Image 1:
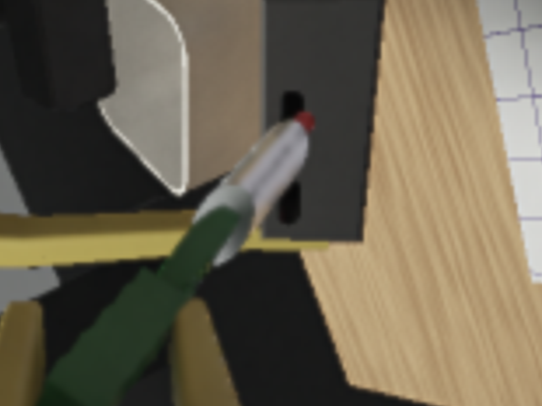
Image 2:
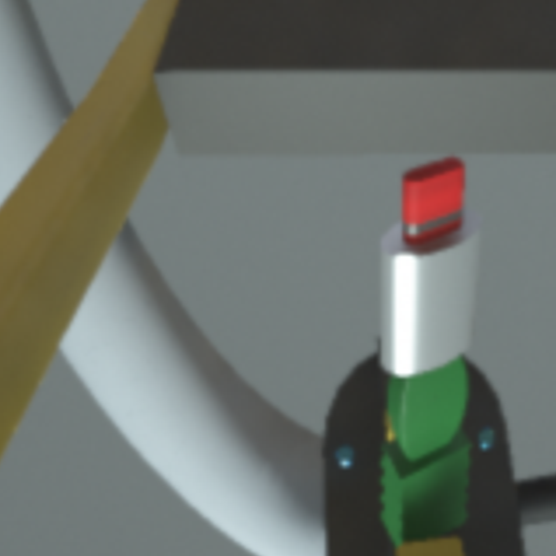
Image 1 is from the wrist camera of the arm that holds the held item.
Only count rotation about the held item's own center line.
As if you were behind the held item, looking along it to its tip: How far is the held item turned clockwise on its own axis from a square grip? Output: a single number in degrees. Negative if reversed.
21
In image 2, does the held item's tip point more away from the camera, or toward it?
toward
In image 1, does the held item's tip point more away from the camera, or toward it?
away
